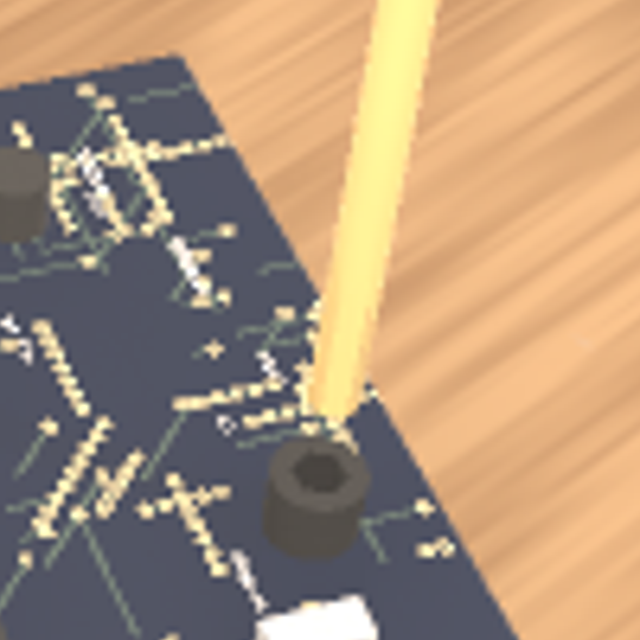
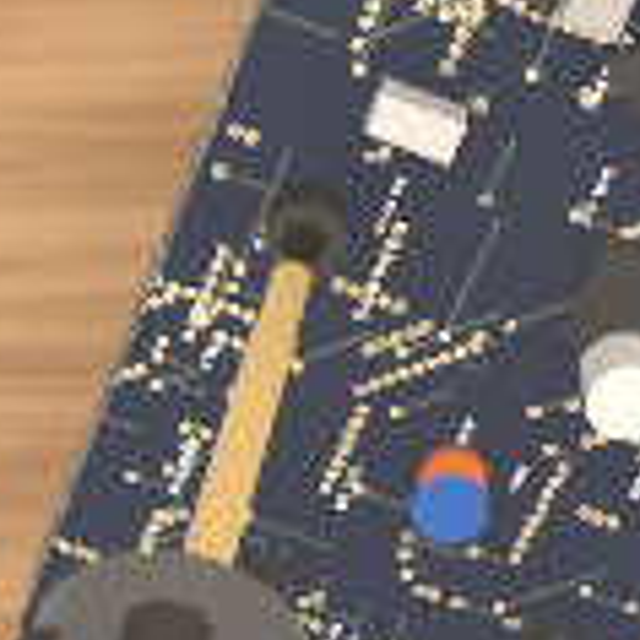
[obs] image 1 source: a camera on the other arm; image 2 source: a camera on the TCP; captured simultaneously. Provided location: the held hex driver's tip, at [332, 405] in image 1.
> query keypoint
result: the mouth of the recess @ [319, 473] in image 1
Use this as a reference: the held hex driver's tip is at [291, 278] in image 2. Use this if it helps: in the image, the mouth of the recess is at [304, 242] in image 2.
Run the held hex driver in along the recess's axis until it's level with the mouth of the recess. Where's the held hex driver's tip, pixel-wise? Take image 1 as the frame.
[321, 460]
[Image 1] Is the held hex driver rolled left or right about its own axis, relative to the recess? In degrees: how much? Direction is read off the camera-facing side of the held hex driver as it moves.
Hard to tell from this view: somewhere between 15.0° left and 15.0° right. A closer look or another angle would help.
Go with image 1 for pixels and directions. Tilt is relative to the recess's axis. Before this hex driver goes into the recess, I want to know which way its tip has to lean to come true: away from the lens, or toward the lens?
Away from the lens
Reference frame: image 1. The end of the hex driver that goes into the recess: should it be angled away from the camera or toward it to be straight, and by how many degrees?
Away from the camera, 8.4°
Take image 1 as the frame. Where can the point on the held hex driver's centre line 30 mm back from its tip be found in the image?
[399, 47]
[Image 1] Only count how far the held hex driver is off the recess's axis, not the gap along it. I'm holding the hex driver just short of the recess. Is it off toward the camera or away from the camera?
It's off away from the camera.
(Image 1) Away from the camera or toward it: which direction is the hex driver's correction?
Toward the camera.
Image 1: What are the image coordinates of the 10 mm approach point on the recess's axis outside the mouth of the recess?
[337, 378]
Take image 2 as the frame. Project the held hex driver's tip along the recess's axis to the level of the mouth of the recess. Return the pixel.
[293, 250]
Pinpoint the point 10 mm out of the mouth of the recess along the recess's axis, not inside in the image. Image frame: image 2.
[300, 290]
